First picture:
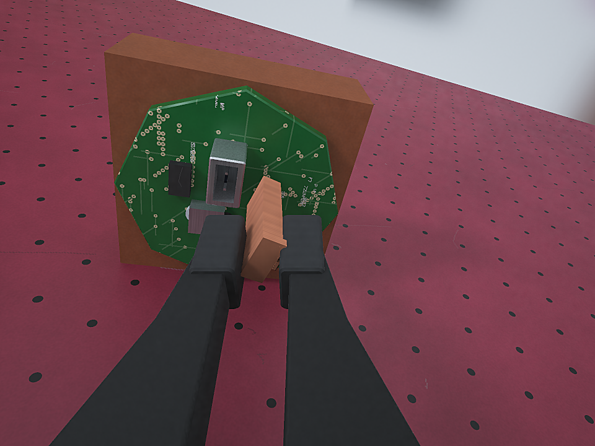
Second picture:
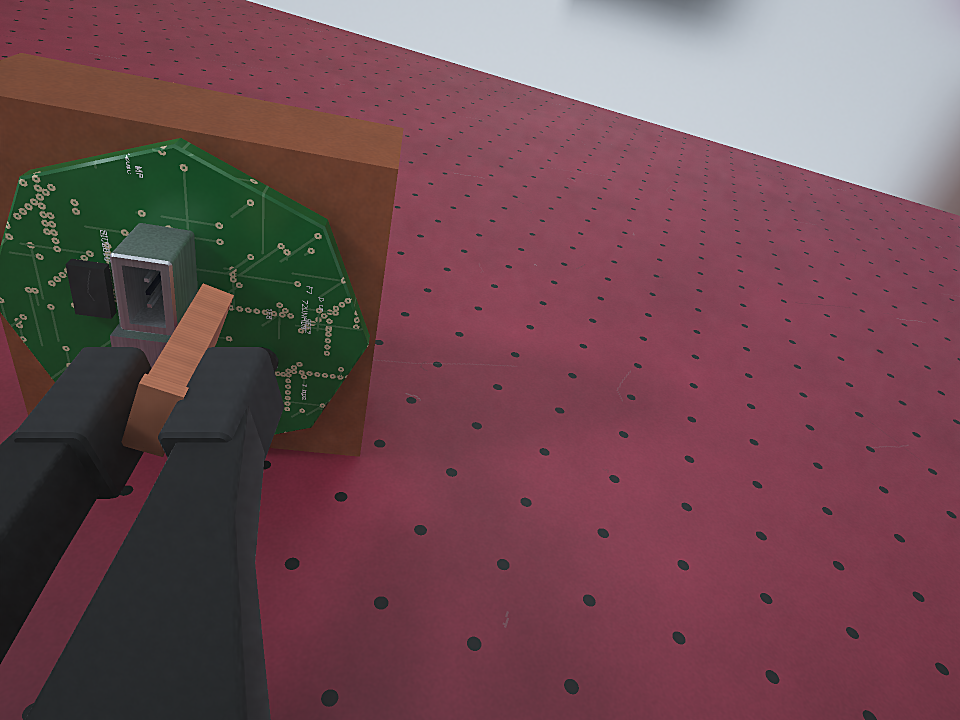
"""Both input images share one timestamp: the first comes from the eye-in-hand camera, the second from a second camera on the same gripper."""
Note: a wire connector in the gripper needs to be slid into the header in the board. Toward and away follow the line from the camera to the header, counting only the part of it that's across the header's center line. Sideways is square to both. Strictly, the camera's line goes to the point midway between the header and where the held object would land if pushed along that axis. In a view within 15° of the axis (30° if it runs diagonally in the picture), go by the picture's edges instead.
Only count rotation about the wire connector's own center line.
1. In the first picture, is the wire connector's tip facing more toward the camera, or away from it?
away

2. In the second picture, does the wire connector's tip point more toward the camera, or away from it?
away

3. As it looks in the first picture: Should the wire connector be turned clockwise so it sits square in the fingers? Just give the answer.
no

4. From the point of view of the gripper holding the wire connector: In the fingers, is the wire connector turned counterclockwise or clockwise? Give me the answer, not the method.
clockwise
